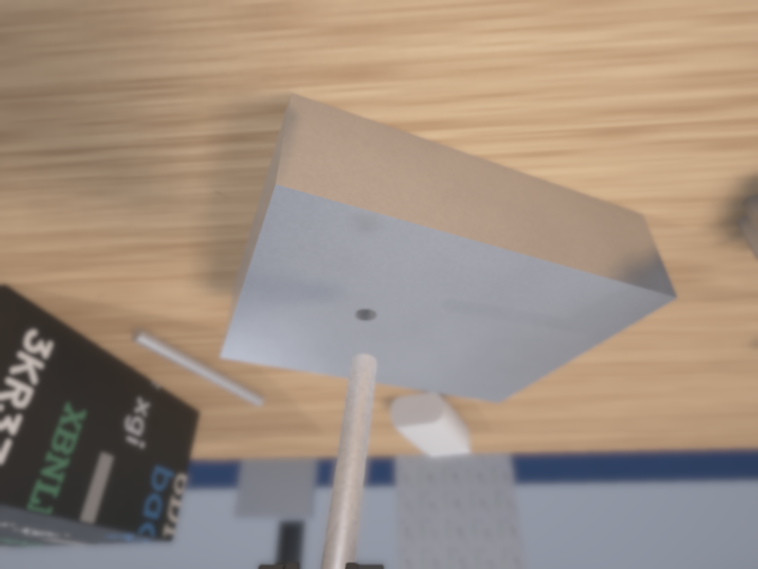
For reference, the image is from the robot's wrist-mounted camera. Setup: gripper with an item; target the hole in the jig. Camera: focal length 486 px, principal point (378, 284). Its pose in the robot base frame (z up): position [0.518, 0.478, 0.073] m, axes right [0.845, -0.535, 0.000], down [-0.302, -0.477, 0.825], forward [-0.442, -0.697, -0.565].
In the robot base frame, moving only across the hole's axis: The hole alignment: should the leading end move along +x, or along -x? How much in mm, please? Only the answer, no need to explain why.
-x, 6 mm

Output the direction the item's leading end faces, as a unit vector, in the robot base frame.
[0.00, -0.17, -0.99]

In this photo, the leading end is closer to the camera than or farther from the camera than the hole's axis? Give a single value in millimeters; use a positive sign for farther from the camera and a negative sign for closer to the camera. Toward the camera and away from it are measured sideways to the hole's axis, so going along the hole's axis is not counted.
-11

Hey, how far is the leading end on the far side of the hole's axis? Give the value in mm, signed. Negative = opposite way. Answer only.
-11

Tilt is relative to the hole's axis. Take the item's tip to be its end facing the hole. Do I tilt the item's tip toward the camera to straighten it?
Yes.

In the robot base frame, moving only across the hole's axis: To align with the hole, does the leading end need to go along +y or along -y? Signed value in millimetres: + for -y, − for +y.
+9
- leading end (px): (364, 361)
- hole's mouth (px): (365, 314)
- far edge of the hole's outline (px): (365, 320)
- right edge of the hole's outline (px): (377, 315)
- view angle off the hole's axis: 59°
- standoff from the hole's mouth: 16 mm
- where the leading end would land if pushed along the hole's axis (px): (365, 285)
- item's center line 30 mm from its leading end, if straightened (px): (360, 566)
